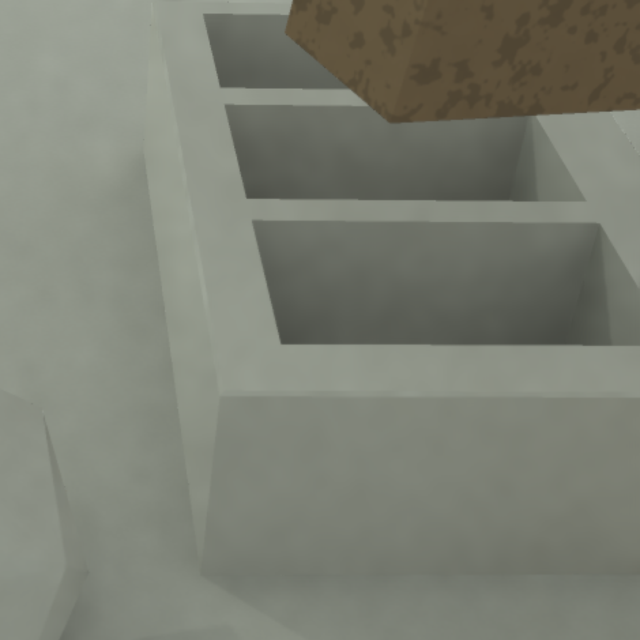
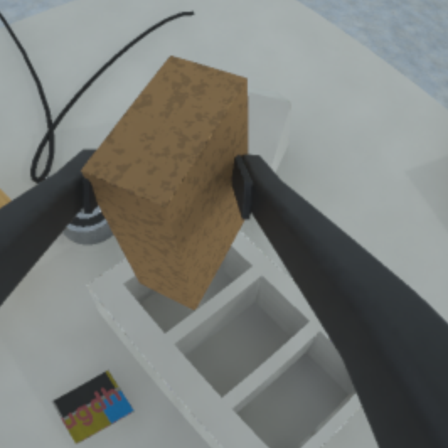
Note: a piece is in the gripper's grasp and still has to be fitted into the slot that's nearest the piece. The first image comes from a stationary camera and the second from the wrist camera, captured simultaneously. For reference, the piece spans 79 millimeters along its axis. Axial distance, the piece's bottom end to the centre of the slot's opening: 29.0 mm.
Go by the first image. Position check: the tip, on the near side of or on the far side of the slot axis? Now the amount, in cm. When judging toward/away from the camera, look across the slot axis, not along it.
0.4 cm to the far side

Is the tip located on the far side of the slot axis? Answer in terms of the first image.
Yes

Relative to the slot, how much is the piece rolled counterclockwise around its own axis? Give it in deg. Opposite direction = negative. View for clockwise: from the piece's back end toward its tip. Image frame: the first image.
22

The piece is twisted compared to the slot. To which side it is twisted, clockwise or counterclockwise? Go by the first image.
Counterclockwise

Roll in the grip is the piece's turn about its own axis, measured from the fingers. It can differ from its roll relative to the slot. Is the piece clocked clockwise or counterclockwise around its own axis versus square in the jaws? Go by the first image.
Clockwise

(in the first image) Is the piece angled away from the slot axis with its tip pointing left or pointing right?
Left

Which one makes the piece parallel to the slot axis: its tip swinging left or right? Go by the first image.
Right

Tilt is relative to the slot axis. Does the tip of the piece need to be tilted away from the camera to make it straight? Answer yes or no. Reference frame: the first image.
yes

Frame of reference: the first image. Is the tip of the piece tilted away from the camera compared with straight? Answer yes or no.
no

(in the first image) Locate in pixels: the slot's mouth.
(450, 279)

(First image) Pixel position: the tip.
(482, 71)

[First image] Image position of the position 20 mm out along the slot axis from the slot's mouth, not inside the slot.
(479, 149)

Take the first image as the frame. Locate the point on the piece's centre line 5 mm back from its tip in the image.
(495, 34)

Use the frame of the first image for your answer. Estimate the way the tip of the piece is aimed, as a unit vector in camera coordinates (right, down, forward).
[-0.16, 0.79, 0.59]

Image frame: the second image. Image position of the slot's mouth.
(188, 275)

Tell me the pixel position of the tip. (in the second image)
(194, 249)

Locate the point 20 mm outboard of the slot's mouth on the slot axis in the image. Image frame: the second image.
(187, 253)

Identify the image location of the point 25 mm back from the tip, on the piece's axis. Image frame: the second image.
(188, 219)

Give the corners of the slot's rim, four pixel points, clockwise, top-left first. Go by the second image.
(122, 283), (209, 223), (252, 266), (164, 333)

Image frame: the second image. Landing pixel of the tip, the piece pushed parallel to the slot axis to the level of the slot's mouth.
(194, 281)

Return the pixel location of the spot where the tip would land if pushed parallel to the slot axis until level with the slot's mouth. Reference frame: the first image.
(441, 263)

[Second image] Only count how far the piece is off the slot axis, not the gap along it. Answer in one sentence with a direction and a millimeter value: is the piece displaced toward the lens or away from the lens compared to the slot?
It is displaced 3 mm toward the lens.

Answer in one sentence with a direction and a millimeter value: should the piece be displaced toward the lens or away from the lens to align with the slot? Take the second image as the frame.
It should be displaced 3 mm away from the lens.
